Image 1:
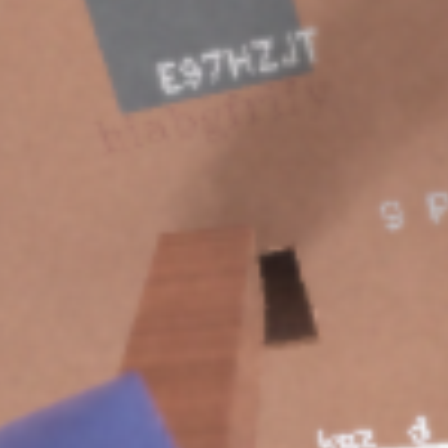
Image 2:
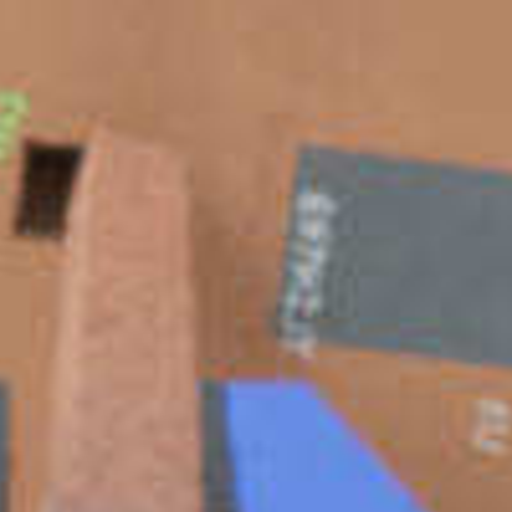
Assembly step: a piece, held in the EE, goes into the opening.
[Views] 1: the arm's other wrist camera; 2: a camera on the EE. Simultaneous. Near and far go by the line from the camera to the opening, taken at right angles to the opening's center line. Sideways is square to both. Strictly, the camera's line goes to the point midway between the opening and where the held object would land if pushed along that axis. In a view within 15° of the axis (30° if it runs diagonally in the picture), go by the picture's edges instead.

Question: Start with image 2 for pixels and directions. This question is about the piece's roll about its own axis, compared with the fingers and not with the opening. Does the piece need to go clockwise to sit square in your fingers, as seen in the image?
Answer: No
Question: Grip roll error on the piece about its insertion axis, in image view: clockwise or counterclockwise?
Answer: clockwise
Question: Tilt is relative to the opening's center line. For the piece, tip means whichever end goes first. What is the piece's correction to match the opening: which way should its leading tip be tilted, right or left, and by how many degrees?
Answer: Left, 3.1 degrees
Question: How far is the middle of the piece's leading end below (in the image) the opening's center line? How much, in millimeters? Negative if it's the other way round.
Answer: -1.6
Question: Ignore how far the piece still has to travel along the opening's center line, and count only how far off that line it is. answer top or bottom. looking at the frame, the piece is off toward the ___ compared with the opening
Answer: top
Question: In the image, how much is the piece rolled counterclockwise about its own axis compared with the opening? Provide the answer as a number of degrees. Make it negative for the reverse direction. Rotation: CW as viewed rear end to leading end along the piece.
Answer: -7.9
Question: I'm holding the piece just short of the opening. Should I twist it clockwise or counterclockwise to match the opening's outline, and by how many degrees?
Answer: Counterclockwise, 7.9 degrees.
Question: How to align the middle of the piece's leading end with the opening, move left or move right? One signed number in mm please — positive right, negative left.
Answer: -4.7
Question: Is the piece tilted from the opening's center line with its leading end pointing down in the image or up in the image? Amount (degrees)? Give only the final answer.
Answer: up, 9.2°
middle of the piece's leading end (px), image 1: (213, 270)
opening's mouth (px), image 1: (258, 302)
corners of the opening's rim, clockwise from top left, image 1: (199, 266), (292, 250), (318, 339), (226, 352)
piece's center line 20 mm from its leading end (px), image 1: (190, 398)
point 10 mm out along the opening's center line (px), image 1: (232, 361)
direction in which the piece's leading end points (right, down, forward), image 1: [0.10, -0.31, 0.94]
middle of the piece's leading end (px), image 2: (126, 182)
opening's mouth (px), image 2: (68, 195)
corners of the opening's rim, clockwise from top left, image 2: (26, 140), (124, 152), (111, 250), (12, 237)
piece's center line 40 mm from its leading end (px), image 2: (121, 422)
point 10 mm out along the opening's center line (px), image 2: (71, 225)
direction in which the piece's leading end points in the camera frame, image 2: [0.03, -0.18, 0.98]
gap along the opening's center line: 2.3 mm
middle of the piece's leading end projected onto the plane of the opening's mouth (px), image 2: (125, 176)
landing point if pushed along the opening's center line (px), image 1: (219, 258)
